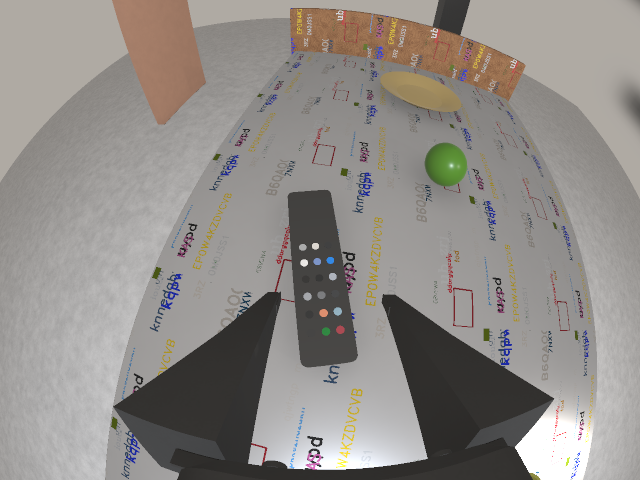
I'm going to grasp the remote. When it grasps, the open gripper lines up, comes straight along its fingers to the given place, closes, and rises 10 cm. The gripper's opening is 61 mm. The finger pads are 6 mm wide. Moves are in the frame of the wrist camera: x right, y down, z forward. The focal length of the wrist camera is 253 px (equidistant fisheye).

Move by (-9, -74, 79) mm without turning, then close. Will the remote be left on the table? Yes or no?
Yes

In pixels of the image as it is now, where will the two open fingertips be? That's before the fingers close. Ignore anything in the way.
(284, 194) and (351, 197)

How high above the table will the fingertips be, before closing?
51 mm

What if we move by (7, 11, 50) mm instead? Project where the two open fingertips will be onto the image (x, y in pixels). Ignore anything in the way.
(300, 295) and (375, 297)

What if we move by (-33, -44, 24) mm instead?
(240, 225) and (327, 227)
